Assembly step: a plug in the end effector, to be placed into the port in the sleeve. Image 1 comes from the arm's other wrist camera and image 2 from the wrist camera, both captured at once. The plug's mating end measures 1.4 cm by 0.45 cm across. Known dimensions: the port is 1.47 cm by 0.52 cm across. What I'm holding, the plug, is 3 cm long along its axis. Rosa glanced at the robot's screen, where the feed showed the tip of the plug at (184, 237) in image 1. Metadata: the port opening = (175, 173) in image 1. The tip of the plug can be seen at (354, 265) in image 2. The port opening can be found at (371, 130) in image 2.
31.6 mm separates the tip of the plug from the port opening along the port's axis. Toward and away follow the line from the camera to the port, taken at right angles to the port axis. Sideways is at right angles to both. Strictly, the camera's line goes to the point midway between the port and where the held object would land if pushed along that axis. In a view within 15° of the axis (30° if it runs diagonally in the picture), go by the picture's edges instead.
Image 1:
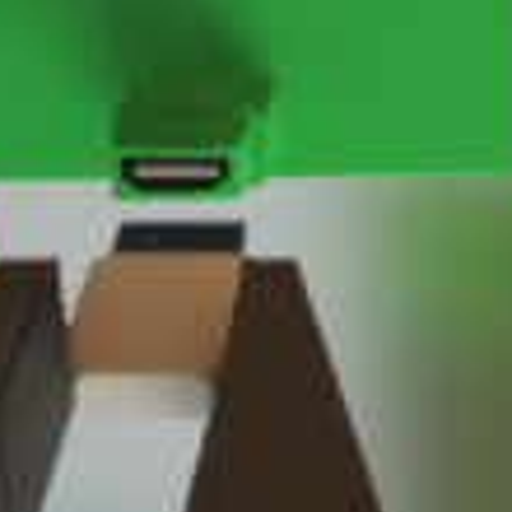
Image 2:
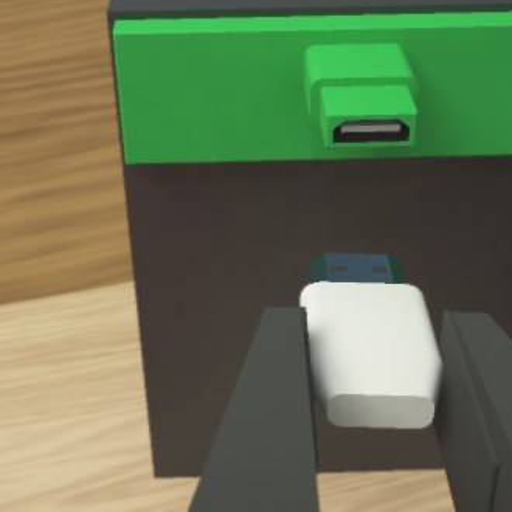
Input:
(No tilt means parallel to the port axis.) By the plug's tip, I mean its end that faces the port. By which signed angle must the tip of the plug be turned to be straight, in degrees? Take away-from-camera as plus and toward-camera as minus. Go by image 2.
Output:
-8°
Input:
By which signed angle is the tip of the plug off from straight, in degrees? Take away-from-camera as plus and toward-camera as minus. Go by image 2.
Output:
+8°
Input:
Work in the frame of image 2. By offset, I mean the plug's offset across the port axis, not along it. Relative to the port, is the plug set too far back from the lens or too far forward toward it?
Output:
Too far back from the lens, 2 mm.
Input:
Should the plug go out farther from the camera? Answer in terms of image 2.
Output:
No
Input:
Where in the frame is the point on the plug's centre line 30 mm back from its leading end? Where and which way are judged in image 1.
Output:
(143, 395)
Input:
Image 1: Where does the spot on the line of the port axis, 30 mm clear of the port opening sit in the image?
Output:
(125, 265)
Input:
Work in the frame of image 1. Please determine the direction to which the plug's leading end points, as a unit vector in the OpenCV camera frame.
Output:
[0.00, -0.45, 0.89]
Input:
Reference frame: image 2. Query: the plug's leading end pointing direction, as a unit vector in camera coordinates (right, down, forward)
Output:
[0.02, -0.35, 0.94]
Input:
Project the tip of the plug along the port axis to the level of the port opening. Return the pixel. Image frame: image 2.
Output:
(331, 149)
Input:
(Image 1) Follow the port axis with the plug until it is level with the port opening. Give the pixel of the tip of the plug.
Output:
(229, 144)
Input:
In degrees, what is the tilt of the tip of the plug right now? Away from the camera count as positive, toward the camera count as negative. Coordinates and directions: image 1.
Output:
-5°
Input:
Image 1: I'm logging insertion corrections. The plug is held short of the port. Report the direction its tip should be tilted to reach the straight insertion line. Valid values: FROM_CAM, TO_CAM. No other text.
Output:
FROM_CAM
